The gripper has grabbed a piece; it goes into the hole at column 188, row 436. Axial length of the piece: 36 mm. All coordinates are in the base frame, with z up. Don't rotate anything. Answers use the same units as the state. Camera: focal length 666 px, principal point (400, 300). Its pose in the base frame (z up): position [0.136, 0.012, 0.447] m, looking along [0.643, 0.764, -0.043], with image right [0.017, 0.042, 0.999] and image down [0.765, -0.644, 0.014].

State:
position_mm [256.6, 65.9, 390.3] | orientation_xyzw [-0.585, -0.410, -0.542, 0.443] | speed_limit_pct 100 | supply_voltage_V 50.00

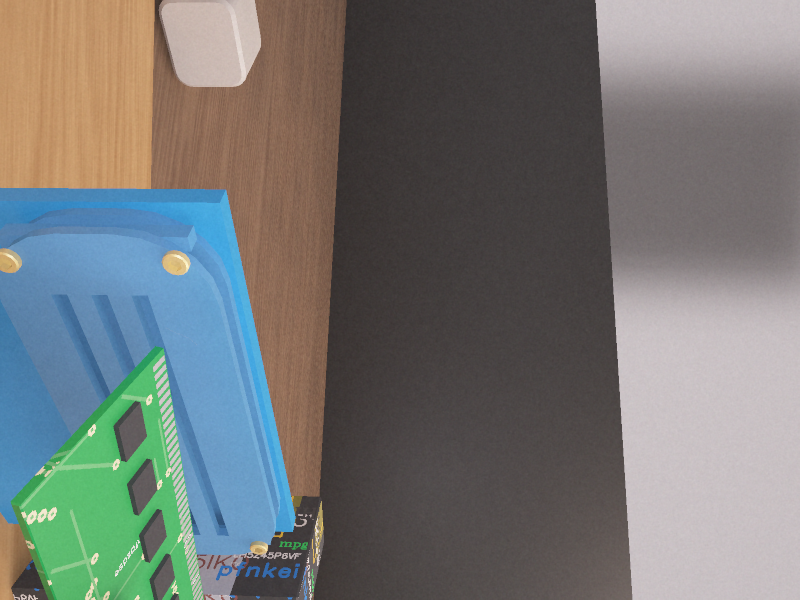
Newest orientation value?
[-0.585, -0.410, -0.542, 0.443]
